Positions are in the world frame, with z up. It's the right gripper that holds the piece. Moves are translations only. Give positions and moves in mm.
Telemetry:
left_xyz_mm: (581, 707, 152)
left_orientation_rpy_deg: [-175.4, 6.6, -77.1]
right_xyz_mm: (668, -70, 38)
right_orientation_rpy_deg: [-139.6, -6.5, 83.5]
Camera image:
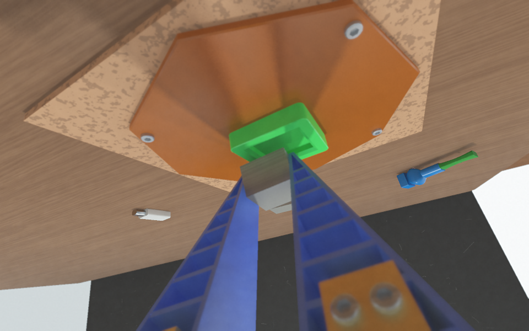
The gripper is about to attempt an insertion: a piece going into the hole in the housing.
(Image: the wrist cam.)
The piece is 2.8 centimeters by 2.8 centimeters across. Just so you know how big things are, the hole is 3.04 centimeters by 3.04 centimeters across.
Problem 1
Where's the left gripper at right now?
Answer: (581, 707, 152)
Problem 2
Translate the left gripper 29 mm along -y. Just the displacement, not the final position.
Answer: (0, -29, 0)
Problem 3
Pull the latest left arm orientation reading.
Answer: [-175.4, 6.6, -77.1]
